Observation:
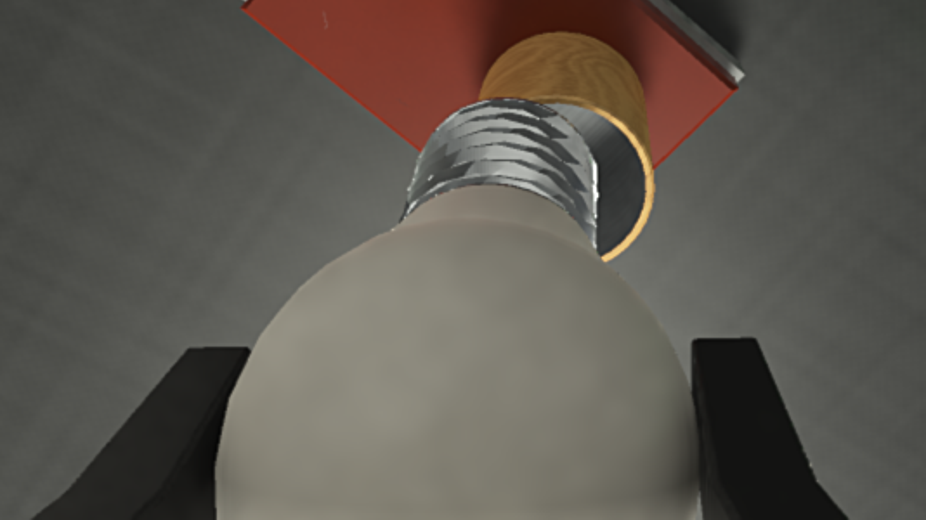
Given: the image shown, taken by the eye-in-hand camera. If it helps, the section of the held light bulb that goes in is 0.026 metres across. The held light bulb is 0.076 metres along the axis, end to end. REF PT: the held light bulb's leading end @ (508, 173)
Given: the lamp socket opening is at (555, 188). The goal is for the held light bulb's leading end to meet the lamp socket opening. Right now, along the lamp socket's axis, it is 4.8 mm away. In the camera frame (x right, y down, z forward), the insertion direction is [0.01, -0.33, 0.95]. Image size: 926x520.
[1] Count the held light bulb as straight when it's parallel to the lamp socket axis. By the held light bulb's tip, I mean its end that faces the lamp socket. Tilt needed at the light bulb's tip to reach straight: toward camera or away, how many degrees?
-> Away, 3°
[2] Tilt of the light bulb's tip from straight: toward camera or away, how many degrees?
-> Toward, 3°
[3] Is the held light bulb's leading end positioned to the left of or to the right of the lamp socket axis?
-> Left
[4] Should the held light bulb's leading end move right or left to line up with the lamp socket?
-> Right
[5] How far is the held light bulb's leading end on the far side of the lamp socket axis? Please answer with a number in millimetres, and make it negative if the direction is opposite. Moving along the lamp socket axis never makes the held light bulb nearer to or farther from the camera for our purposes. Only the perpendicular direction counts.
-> -3.8
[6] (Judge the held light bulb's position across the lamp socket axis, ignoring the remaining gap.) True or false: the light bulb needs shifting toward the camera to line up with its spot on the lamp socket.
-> False
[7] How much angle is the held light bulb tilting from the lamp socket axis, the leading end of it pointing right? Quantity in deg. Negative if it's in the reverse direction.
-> -1
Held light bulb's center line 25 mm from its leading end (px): (492, 273)
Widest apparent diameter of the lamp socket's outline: 182 px
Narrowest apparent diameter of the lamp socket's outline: 163 px
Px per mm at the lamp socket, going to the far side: 6.0
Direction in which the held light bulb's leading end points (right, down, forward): [0.00, -0.38, 0.93]
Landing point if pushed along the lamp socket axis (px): (510, 158)
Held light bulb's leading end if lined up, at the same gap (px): (553, 203)
